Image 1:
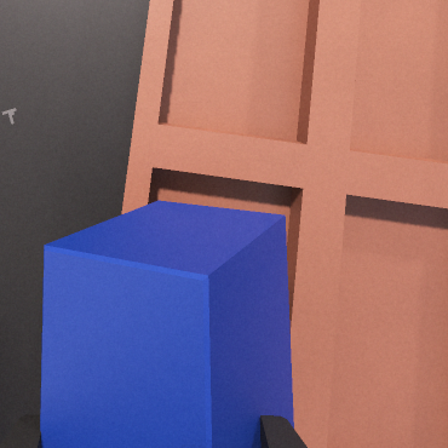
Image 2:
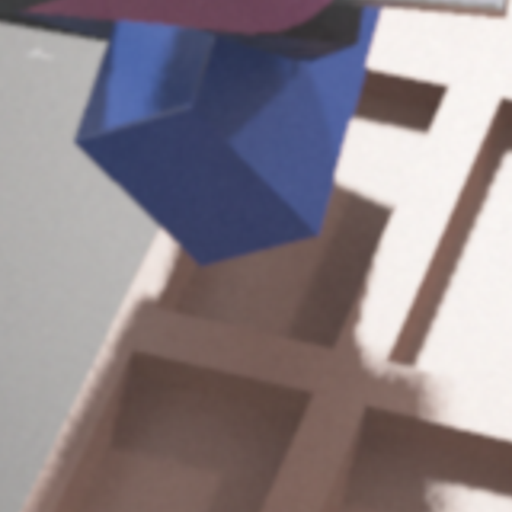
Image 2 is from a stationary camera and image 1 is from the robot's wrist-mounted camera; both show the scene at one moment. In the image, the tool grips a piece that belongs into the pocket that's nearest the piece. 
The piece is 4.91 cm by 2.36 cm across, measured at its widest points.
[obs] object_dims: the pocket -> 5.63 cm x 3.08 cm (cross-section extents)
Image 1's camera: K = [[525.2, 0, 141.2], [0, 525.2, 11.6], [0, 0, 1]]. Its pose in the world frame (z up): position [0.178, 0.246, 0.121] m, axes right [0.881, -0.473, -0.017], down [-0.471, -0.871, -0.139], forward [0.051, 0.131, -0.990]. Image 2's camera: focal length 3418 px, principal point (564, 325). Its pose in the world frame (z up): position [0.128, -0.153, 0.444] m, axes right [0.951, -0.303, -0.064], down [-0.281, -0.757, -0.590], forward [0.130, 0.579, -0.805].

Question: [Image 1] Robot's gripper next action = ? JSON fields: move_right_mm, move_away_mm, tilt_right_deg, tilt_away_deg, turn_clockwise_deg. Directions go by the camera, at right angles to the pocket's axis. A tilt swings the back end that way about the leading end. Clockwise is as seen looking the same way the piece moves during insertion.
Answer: {"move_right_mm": -0.4, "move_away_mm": 0.8, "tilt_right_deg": 28, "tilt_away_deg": 8, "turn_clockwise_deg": 8}
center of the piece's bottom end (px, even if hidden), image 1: (222, 358)
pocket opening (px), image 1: (211, 324)
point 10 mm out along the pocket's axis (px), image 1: (218, 349)
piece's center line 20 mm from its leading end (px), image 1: (168, 423)
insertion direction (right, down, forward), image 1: [0.02, 0.14, 0.99]
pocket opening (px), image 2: (305, 193)
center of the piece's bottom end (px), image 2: (296, 132)
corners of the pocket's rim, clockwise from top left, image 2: (279, 48), (451, 84), (333, 349), (153, 307)
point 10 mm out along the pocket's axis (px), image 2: (297, 155)
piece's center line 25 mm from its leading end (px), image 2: (202, 35)
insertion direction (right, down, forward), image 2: [0.06, 0.59, 0.80]
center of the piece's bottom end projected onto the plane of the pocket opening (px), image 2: (307, 189)
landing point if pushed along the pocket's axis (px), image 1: (212, 320)
